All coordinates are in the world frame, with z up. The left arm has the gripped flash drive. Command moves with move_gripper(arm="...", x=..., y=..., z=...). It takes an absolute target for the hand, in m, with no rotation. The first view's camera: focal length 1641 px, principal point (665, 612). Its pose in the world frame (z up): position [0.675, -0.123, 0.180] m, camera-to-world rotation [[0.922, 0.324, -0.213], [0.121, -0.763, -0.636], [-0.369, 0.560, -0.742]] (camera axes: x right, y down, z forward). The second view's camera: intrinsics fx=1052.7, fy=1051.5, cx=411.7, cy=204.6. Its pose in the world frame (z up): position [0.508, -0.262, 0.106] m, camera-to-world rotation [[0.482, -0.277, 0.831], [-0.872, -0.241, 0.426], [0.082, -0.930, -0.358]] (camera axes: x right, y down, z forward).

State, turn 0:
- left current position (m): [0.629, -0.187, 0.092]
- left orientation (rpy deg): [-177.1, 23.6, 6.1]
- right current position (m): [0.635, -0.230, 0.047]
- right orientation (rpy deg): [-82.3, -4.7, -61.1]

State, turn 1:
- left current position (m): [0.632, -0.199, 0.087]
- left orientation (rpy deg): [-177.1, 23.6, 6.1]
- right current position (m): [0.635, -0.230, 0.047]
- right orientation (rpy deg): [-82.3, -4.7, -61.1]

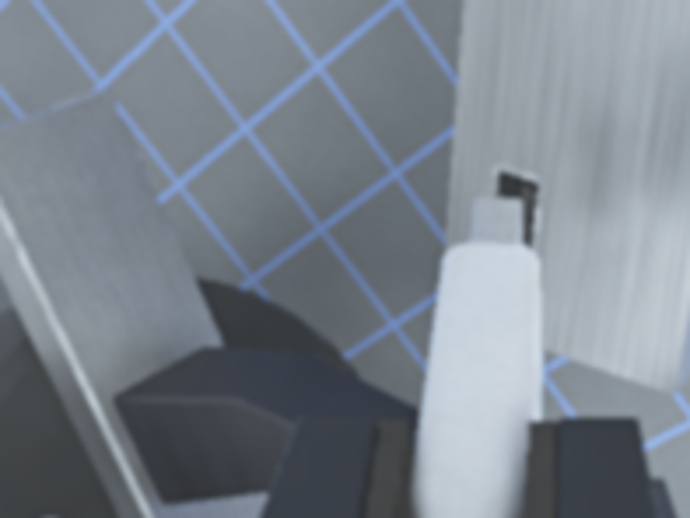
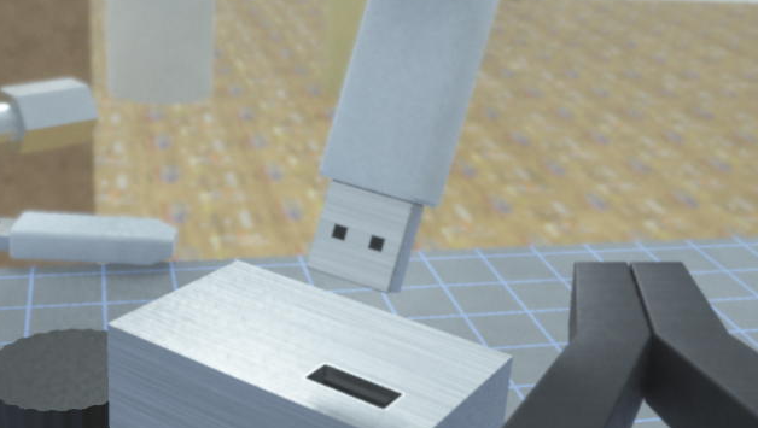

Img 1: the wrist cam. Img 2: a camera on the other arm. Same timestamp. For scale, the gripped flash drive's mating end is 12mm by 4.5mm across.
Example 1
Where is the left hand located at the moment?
[0.632, -0.199, 0.087]
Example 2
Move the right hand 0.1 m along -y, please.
move_gripper(arm="right", x=0.635, y=-0.330, z=0.047)
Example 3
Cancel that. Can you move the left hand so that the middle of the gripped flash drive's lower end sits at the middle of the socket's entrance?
move_gripper(arm="left", x=0.628, y=-0.203, z=0.075)
